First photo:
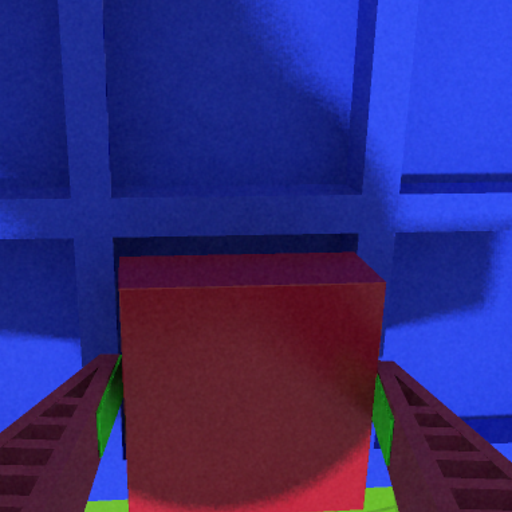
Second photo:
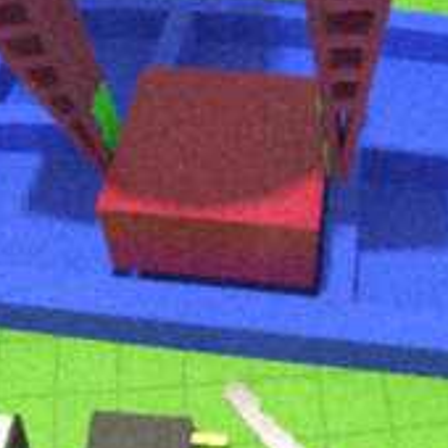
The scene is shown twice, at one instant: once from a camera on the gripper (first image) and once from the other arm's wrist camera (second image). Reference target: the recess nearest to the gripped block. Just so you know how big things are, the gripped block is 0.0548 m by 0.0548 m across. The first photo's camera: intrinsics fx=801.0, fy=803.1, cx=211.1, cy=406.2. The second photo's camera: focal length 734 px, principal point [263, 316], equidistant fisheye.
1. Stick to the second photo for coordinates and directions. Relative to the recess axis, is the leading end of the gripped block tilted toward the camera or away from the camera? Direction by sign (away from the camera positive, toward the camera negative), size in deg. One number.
0
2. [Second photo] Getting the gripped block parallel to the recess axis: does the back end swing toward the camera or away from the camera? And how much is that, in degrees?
0°
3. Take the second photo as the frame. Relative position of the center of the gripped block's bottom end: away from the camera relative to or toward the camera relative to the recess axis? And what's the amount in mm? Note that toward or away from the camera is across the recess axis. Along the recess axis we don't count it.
toward, 1 mm
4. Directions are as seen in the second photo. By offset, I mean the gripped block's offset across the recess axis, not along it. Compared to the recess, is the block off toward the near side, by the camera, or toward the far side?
Toward the near side, 1 mm.
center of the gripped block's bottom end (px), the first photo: [235, 364]
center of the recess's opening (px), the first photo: [235, 351]
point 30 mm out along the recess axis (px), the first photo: [253, 401]
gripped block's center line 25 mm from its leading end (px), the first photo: [250, 407]
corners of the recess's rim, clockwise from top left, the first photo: [112, 237], [358, 233], [341, 450], [122, 460]
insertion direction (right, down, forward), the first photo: [-0.10, -0.42, 0.90]
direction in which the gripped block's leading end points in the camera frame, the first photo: [-0.10, -0.42, 0.90]
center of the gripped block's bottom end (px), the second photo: [225, 198]
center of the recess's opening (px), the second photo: [228, 205]
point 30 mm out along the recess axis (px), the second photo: [224, 133]
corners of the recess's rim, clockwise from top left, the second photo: [153, 129], [333, 144], [319, 298], [110, 276]
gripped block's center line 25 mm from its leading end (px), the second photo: [222, 138]
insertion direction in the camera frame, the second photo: [0.00, 0.51, 0.86]
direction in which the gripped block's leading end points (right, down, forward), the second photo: [0.00, 0.51, 0.86]
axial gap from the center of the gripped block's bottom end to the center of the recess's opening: 5 mm
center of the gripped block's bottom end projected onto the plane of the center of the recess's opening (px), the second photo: [226, 208]
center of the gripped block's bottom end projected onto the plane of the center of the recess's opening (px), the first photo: [233, 357]
